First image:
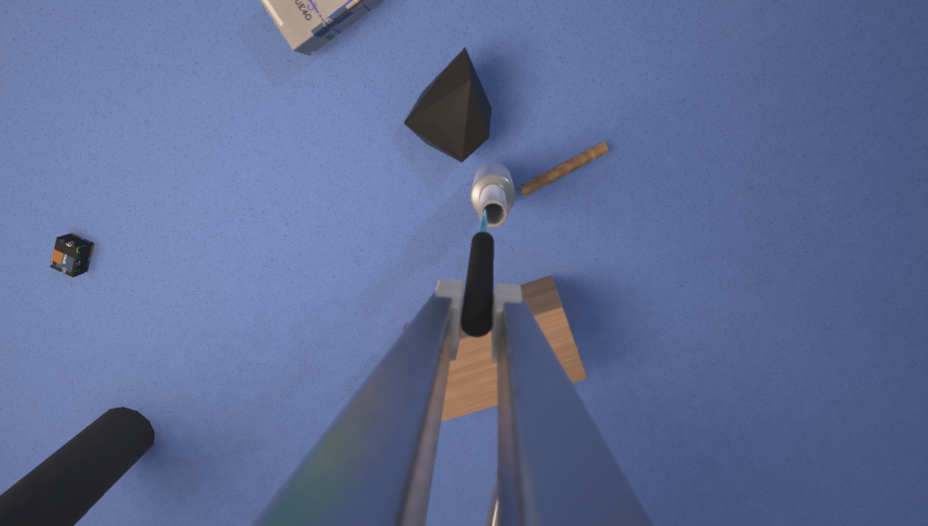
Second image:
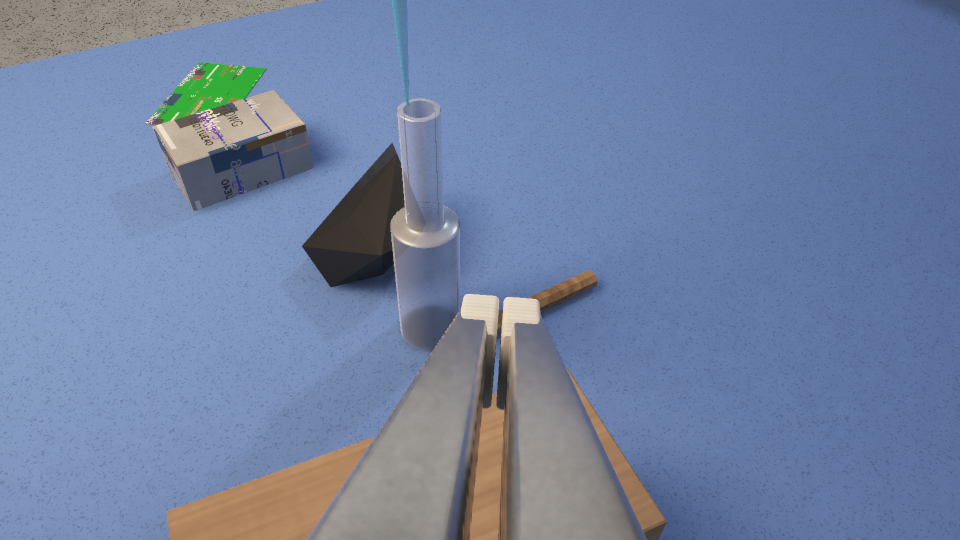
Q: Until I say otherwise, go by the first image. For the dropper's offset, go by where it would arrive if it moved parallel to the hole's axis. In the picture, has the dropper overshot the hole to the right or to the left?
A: It has overshot to the left.
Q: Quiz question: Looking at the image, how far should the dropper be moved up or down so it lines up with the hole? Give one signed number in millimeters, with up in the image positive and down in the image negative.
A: -2 mm
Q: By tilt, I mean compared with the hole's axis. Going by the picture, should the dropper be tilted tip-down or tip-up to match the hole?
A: tip-down
